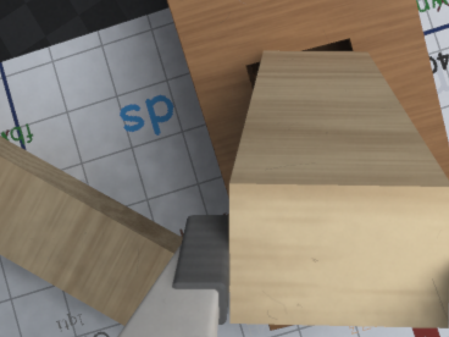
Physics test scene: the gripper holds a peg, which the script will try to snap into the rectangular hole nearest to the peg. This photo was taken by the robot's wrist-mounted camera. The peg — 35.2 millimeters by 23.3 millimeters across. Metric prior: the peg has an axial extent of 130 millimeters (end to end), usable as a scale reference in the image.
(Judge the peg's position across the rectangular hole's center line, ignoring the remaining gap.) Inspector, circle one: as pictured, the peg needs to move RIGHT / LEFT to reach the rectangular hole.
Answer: Left
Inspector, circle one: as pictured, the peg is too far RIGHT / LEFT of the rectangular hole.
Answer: Right
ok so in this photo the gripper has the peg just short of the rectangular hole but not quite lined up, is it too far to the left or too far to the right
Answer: too far to the right
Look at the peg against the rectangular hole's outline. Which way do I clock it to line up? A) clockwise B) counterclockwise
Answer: B
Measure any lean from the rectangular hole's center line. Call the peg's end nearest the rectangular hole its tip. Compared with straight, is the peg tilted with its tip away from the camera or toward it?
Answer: It's tilted with its tip away from the camera.
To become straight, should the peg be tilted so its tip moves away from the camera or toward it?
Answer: It should be tilted so its tip moves toward the camera.
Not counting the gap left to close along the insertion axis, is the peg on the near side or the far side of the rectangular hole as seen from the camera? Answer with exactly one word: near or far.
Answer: near
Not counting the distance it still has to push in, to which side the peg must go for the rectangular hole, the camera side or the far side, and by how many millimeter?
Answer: To the far side, 0.8 mm.
